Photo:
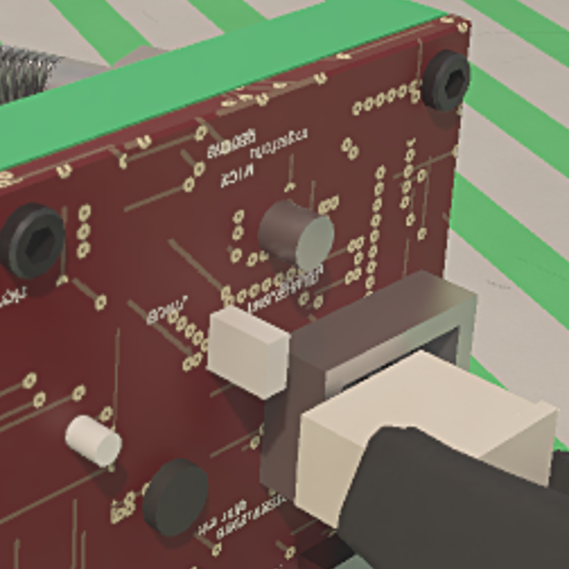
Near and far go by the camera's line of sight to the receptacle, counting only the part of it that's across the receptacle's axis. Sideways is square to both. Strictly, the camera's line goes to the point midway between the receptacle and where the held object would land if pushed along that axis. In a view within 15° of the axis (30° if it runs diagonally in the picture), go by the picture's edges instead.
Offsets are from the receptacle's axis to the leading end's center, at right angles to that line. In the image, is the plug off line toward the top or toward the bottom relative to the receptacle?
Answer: Toward the bottom

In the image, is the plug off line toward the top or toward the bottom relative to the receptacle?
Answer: Toward the bottom

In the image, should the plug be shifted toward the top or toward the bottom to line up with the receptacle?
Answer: Toward the top

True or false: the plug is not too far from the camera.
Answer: True

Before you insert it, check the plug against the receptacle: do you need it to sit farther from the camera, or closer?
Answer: Farther

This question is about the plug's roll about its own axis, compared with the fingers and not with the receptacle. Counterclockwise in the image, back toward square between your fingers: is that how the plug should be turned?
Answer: No
